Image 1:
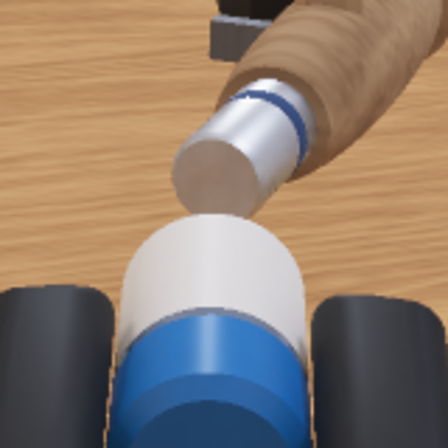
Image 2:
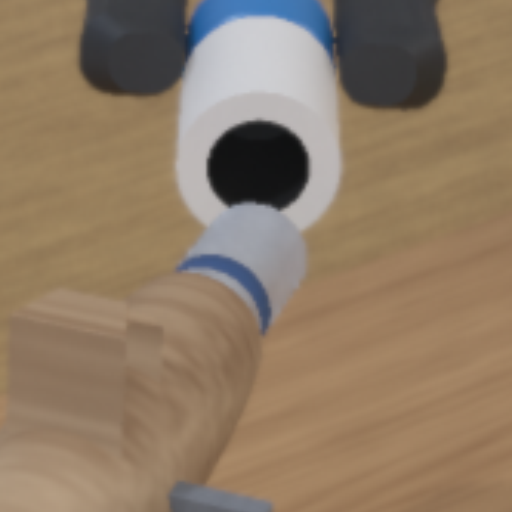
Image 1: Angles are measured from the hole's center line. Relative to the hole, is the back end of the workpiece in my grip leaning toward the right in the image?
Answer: Yes
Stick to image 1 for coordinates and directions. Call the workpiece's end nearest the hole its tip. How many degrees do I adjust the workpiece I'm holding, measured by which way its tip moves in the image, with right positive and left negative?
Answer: 18°
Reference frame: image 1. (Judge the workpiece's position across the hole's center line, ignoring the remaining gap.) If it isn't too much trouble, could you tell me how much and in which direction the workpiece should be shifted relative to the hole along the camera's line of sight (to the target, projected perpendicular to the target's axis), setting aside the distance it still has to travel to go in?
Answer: 1.7 mm away from the camera
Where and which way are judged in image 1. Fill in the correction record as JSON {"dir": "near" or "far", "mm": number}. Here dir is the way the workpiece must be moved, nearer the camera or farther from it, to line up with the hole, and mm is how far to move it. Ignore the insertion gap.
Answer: {"dir": "far", "mm": 1.7}
